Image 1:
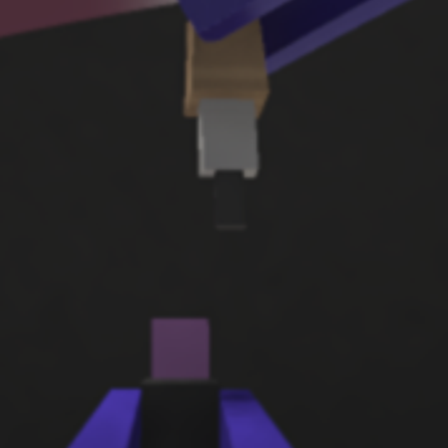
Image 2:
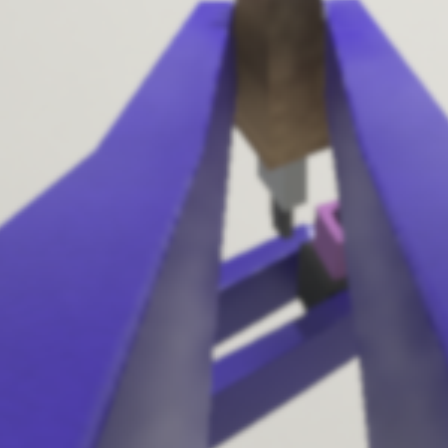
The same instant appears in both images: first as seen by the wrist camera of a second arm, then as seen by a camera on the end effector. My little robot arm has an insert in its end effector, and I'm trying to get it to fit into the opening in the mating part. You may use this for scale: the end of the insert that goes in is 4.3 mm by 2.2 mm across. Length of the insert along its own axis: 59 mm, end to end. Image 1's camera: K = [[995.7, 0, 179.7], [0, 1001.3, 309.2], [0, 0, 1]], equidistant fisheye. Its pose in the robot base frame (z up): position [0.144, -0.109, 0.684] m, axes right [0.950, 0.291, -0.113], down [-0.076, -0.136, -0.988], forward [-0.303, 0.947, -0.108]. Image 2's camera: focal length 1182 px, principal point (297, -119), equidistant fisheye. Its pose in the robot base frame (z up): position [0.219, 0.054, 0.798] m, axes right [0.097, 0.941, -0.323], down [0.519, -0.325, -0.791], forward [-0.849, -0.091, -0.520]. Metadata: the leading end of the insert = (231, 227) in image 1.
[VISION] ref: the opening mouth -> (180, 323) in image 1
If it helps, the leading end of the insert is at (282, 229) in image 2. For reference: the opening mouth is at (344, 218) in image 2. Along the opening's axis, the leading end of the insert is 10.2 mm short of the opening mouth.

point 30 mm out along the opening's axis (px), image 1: (180, 133)
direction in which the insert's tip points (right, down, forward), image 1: [0.03, 0.98, -0.21]
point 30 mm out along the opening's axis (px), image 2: (358, 66)
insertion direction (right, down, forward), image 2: [-0.04, 0.85, 0.52]
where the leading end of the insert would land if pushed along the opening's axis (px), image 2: (280, 276)
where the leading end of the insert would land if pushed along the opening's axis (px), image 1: (232, 300)
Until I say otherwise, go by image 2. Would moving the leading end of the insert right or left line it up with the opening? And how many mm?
right, 9 mm
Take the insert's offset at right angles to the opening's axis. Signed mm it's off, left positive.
9 mm
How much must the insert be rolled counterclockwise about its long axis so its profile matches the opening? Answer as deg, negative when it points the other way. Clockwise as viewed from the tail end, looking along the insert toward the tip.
-5
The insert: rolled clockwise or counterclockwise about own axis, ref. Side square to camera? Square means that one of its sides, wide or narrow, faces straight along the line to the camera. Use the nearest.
counterclockwise
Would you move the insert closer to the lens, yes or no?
No
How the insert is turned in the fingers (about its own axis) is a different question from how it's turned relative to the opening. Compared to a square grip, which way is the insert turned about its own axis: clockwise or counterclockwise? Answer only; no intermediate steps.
counterclockwise
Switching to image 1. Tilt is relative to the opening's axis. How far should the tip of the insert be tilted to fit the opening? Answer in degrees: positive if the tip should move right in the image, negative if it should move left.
-2°
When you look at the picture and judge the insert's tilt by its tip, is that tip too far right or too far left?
The tip is too far right.
